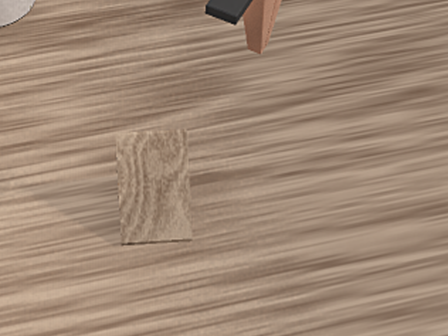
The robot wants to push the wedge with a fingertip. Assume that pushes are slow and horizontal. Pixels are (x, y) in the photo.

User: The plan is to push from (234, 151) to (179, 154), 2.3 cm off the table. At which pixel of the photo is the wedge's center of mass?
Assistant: (153, 183)

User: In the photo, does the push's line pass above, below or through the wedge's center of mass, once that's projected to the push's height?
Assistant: Above it

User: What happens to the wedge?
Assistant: It slides, and turns counterclockwise by about 10° (seen from above).
